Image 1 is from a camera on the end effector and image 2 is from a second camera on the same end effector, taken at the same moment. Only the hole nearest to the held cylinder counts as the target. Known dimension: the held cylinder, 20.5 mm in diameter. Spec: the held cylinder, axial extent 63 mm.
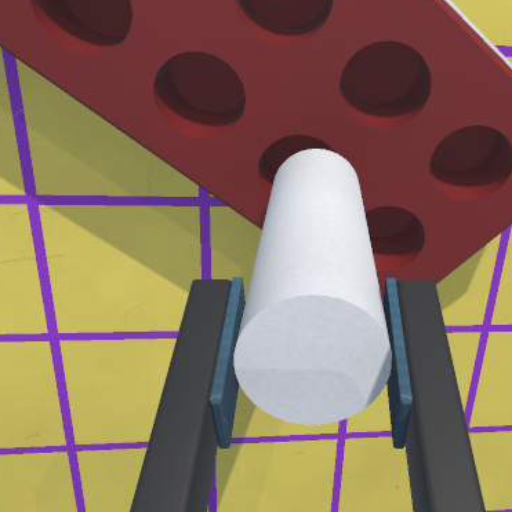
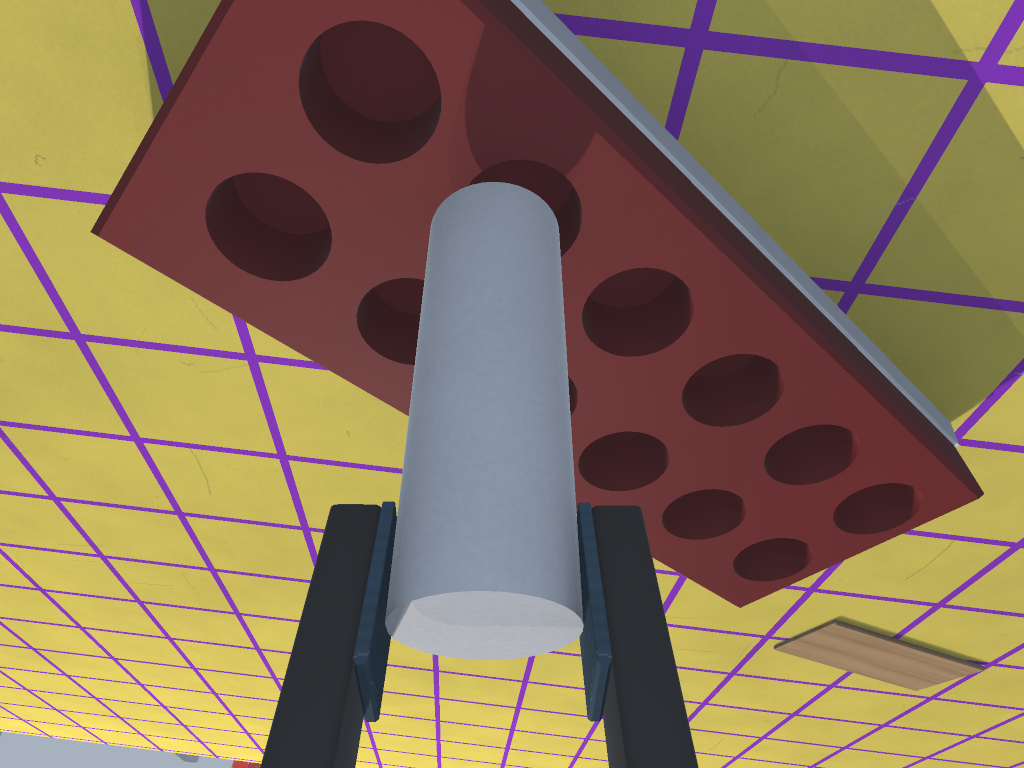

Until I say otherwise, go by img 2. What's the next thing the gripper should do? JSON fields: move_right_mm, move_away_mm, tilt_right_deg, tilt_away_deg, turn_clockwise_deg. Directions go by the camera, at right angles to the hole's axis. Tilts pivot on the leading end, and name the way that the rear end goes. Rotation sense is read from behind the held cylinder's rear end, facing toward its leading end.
{"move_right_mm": 4.1, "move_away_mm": 0.8, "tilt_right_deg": 0, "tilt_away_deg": -9, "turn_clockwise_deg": 0}
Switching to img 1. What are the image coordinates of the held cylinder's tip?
(316, 190)
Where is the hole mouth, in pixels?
(299, 173)
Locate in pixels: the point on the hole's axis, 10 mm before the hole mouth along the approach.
(298, 193)
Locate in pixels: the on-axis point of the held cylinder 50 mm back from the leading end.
(314, 308)
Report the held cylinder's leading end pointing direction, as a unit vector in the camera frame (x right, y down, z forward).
[-0.02, -0.35, 0.94]
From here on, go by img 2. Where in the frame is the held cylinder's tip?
(494, 236)
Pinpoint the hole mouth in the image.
(520, 218)
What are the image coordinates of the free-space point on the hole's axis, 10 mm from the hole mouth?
(520, 251)
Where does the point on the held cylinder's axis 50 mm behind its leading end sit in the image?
(487, 519)
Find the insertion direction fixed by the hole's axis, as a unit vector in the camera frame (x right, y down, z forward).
[-0.01, -0.68, 0.73]
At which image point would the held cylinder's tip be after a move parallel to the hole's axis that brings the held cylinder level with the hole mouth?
(495, 214)
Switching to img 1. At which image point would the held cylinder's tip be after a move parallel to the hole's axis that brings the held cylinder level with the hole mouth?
(316, 176)
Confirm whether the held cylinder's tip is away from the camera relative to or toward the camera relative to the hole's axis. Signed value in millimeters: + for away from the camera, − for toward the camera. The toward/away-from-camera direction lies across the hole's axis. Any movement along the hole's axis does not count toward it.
0.5
